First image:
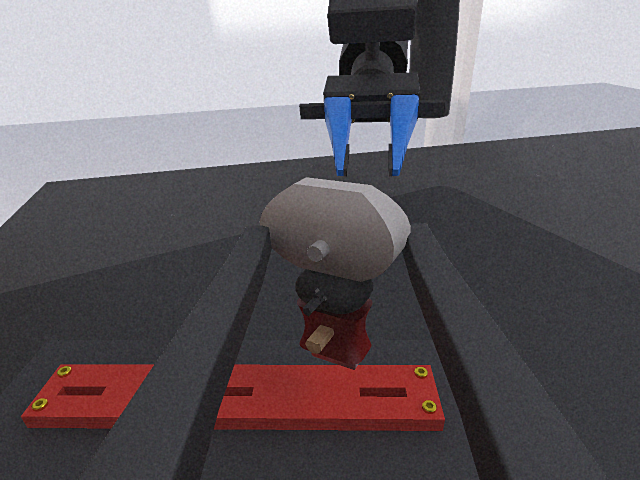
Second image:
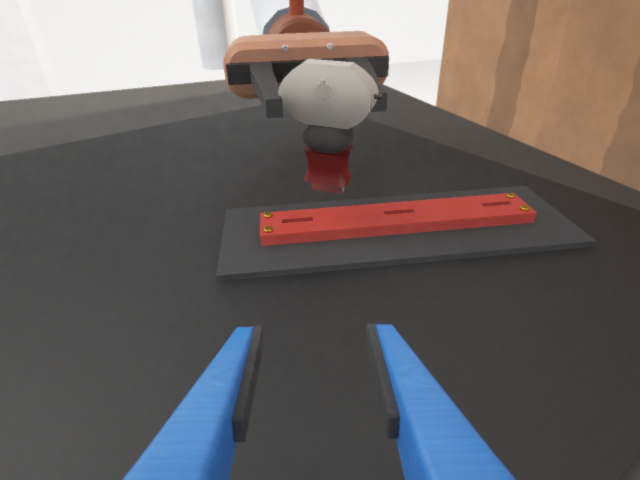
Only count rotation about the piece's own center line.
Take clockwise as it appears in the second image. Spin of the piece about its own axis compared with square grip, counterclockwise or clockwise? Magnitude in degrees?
26° clockwise
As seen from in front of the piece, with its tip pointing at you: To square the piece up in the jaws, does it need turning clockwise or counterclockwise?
Clockwise
